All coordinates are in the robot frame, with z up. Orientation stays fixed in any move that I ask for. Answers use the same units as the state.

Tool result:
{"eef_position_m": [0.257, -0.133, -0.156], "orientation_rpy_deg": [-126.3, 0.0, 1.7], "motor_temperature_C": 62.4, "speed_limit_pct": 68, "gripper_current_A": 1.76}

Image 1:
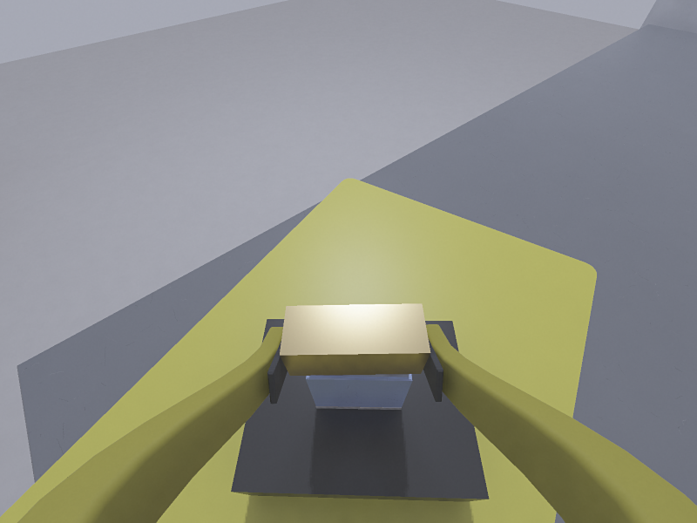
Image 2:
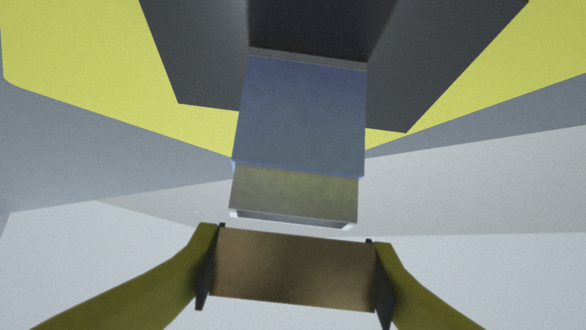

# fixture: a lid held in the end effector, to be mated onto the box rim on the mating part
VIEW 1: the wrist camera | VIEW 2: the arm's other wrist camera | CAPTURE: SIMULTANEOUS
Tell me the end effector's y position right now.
-0.133
